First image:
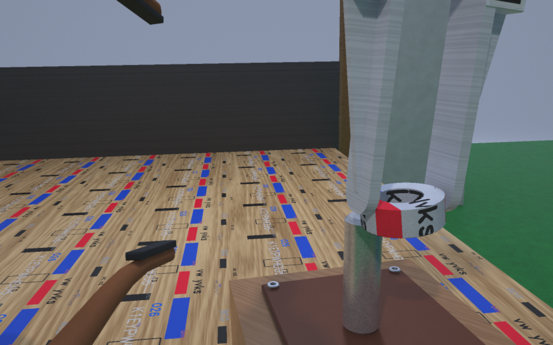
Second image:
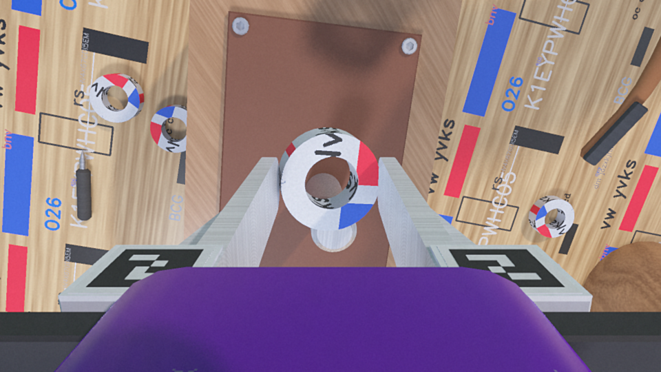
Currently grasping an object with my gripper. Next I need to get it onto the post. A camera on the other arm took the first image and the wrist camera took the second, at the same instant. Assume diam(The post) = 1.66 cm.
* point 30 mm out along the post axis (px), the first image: (365, 146)
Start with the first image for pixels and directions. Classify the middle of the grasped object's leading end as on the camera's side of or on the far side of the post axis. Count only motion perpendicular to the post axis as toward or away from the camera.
camera's side
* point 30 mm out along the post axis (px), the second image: (345, 271)
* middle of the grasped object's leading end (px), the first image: (402, 221)
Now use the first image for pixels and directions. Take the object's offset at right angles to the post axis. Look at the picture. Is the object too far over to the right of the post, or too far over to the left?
right
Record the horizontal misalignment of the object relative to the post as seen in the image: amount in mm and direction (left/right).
15.4 mm right
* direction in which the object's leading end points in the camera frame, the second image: [-0.20, -0.28, 0.94]
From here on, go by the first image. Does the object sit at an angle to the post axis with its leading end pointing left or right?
right
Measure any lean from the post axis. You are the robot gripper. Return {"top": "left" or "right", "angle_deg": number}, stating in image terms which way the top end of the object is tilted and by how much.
{"top": "left", "angle_deg": 6}
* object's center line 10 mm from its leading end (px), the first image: (400, 197)
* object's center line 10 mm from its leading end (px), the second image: (331, 182)
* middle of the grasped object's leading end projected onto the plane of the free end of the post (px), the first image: (401, 231)
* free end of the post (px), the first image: (363, 215)
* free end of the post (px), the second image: (334, 232)
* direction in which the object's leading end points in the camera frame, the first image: [0.13, 0.96, 0.26]
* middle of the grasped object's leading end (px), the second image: (325, 174)
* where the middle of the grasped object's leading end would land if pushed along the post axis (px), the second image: (324, 171)
